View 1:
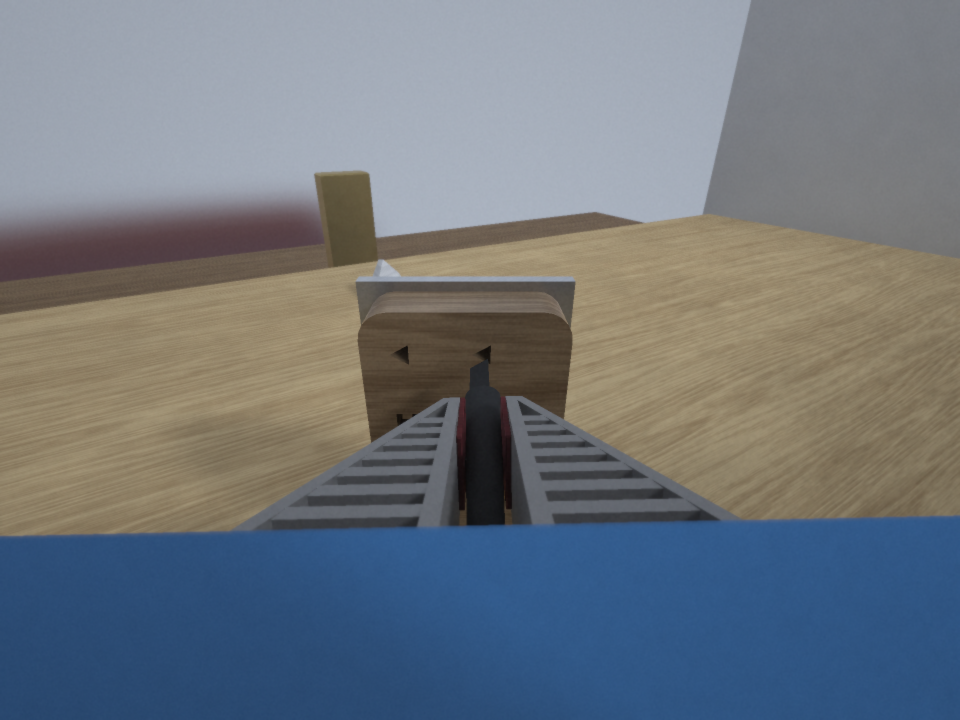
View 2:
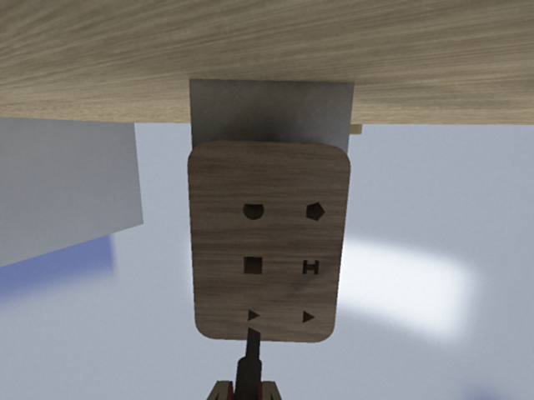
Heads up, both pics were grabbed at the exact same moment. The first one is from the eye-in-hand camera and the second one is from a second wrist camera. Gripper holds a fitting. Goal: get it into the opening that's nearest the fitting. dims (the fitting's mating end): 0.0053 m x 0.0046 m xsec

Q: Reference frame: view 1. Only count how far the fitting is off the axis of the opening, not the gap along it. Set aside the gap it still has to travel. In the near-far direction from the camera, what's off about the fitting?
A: It's too near the camera.
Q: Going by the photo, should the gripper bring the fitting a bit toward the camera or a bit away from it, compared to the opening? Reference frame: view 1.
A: A bit away from the camera, 0.9 mm.
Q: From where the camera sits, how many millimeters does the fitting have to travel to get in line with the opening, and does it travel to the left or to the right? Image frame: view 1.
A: 0.8 mm, to the right
